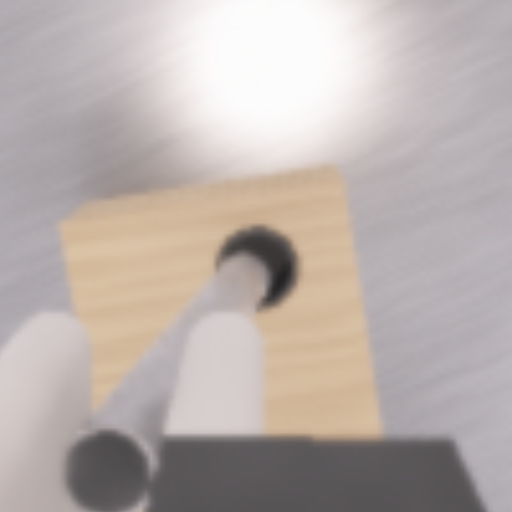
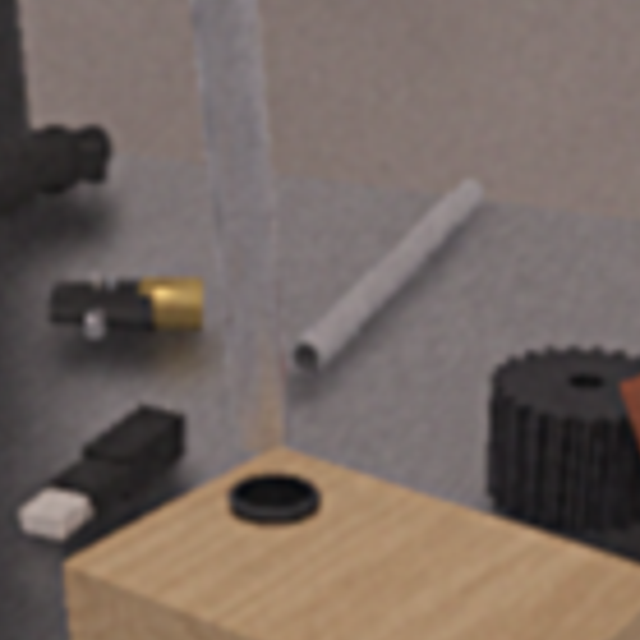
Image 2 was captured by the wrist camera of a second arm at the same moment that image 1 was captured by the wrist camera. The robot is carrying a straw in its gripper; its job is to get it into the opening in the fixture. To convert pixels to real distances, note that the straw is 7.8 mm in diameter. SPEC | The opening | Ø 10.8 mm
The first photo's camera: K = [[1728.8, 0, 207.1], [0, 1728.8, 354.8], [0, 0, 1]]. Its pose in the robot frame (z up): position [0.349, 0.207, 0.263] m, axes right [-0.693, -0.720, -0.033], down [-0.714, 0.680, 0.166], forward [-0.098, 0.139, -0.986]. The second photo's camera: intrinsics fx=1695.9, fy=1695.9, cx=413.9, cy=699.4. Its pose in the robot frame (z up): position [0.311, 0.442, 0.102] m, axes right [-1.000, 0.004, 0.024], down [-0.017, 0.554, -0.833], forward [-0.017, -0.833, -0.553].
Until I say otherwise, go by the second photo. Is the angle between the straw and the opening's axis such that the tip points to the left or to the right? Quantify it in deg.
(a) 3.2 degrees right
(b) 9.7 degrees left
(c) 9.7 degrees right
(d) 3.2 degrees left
a
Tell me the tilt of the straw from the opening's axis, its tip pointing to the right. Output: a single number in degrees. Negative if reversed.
3.2
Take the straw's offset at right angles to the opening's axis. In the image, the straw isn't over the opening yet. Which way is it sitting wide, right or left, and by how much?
Left, 1.3 mm
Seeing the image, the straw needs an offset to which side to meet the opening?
The right
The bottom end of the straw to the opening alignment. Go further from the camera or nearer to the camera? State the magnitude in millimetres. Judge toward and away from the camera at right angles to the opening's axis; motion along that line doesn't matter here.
further, 1.8 mm
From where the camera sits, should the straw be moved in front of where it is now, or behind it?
behind
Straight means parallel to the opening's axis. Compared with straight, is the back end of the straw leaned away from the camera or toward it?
Toward the camera
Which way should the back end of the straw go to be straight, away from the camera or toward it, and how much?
Away from the camera, 2.3 degrees.
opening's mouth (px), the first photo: [257, 269]
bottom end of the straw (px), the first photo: [242, 279]
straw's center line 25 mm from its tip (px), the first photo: [228, 301]
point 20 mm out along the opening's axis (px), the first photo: [256, 286]
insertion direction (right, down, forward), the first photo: [0.03, -0.17, 0.99]
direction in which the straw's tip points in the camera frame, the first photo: [0.10, -0.16, 0.98]
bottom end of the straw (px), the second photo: [263, 438]
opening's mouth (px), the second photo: [274, 491]
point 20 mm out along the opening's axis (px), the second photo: [270, 356]
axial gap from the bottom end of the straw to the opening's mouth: 9.0 mm
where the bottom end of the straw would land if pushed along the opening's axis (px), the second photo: [265, 497]
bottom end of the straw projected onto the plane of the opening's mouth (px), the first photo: [243, 272]
